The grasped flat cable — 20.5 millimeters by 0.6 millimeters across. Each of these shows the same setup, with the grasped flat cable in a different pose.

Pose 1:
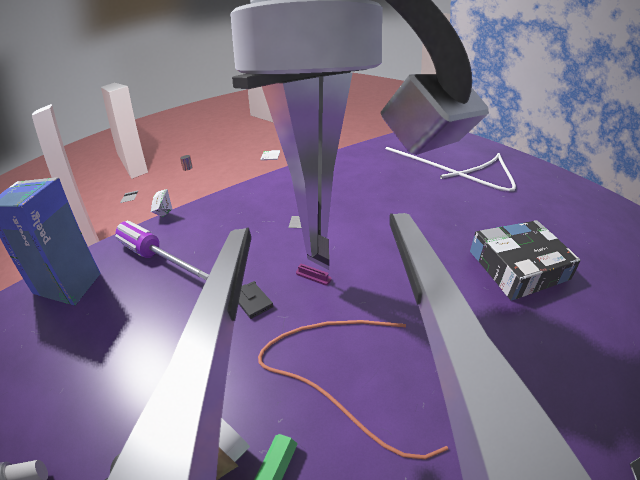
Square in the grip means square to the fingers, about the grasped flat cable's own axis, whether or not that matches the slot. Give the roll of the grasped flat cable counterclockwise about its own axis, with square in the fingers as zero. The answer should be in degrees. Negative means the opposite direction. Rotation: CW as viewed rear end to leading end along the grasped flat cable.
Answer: 5

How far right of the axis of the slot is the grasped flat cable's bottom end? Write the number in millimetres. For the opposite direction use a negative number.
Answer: 4.0

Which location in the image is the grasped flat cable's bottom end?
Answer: (318, 264)

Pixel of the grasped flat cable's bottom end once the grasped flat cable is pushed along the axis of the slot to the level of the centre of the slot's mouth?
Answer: (318, 273)

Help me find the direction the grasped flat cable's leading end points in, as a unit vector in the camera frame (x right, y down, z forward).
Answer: [0.04, 0.80, 0.60]

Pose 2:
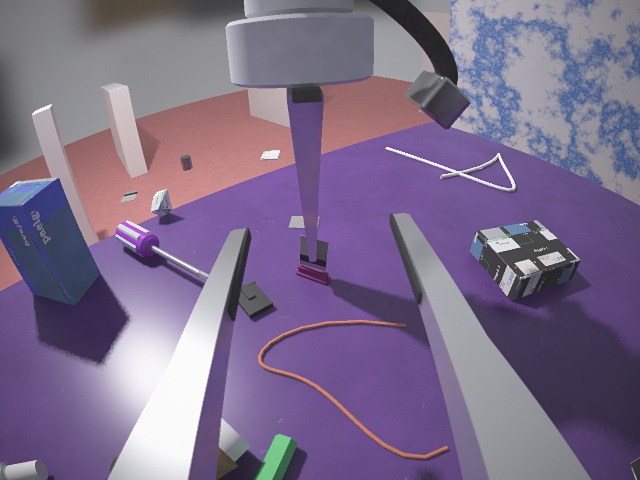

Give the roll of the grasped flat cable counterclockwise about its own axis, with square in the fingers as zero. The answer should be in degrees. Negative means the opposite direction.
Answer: -24

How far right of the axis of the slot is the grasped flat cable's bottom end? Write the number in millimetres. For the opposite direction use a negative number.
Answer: -0.3

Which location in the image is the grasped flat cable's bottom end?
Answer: (312, 267)

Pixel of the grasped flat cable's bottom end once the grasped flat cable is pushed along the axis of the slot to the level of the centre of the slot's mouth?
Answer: (312, 269)

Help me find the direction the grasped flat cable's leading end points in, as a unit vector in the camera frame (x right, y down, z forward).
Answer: [-0.06, 0.77, 0.63]

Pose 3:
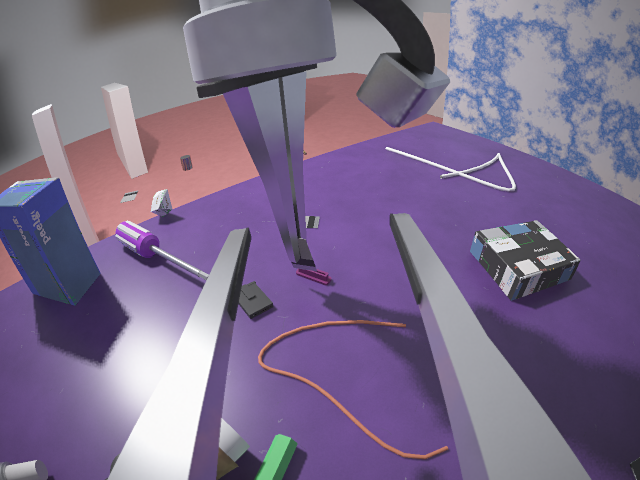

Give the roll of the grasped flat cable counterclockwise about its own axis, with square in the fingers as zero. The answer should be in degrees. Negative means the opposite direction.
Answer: -1

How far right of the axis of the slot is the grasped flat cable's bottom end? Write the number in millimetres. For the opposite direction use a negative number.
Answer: -5.8

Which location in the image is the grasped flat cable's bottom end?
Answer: (305, 269)

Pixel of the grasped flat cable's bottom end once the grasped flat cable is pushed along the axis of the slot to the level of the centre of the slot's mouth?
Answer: (305, 279)

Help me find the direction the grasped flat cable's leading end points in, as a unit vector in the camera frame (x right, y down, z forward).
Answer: [0.27, 0.81, 0.52]

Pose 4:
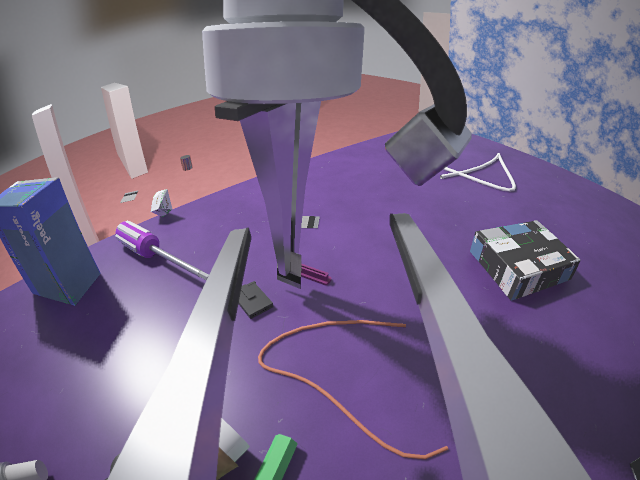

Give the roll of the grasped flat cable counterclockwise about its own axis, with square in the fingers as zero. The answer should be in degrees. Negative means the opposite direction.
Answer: -4

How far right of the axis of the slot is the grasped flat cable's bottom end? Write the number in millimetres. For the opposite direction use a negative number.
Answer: -18.8

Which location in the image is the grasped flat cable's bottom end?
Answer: (288, 284)

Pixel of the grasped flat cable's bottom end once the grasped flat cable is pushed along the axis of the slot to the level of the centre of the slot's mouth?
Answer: (288, 284)

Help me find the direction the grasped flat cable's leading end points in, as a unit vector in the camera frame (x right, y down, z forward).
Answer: [-0.05, 0.89, 0.45]

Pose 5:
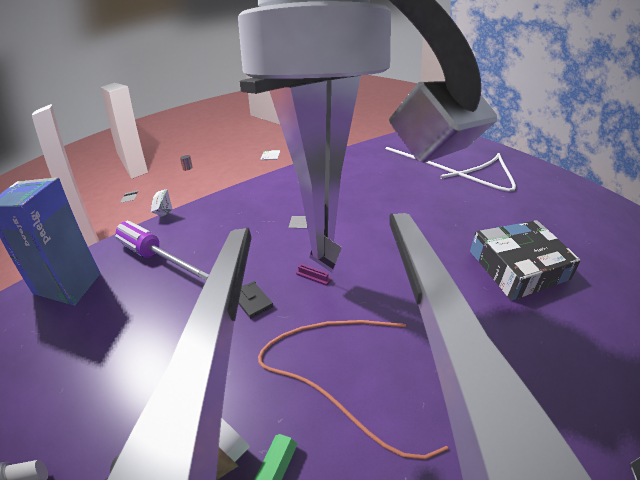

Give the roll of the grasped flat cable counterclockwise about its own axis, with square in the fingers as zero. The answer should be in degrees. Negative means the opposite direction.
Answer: 12

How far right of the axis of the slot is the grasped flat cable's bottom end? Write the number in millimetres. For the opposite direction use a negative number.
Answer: 5.7

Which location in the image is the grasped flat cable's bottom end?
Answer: (320, 264)

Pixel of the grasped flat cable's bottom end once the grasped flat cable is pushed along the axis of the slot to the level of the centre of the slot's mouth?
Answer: (320, 272)

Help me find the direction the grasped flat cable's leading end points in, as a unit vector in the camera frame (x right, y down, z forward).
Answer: [-0.22, 0.68, 0.70]

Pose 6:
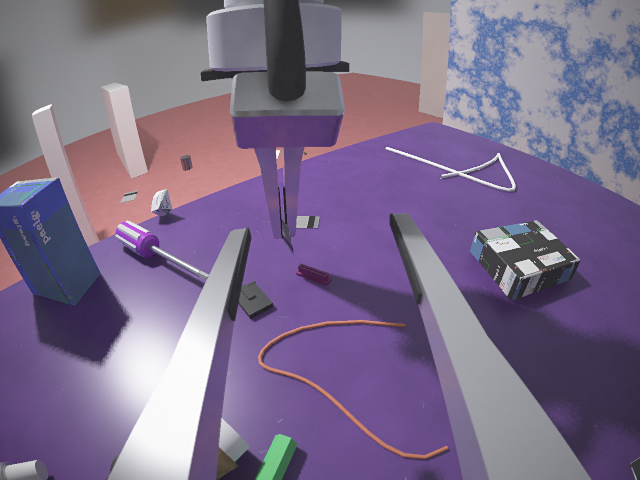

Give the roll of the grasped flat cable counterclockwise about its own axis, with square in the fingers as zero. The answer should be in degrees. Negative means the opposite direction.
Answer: 16

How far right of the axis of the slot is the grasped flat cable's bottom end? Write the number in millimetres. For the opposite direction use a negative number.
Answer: -17.1

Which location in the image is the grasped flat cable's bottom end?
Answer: (288, 248)

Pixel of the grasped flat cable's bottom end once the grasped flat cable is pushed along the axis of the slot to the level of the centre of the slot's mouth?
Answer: (289, 258)

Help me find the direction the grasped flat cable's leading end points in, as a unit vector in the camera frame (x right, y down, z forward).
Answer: [0.11, 0.78, 0.61]

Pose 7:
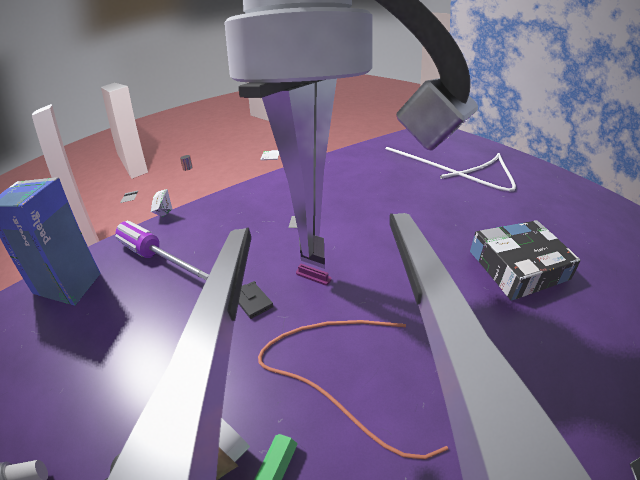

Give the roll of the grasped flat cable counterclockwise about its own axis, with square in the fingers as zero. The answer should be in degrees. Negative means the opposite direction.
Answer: 0

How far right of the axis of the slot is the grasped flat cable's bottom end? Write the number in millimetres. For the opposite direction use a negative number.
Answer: 0.0

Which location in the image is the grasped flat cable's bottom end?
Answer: (312, 264)

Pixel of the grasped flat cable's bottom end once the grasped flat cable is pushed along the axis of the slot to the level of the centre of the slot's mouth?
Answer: (313, 269)

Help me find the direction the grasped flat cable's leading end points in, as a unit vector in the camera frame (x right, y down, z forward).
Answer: [0.03, 0.81, 0.59]

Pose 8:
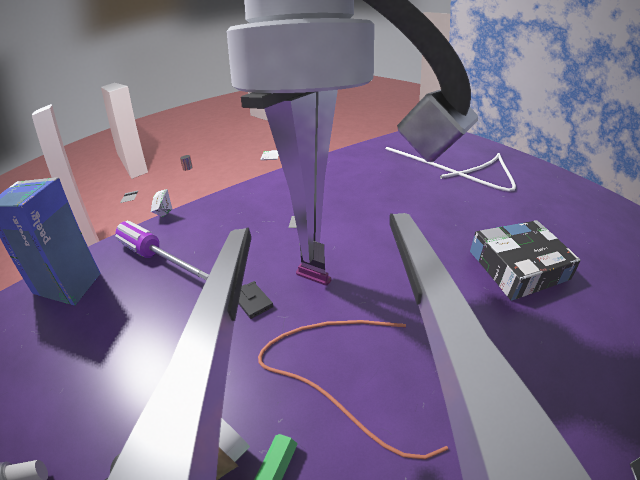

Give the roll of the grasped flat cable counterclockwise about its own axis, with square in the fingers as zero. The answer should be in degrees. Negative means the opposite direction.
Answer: 0

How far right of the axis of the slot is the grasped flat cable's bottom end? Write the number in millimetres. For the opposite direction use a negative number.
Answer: 0.1

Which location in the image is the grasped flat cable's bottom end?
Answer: (313, 269)

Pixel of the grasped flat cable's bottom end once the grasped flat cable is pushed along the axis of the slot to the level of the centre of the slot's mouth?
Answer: (313, 269)

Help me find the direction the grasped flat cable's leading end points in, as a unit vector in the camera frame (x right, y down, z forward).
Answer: [0.04, 0.81, 0.59]
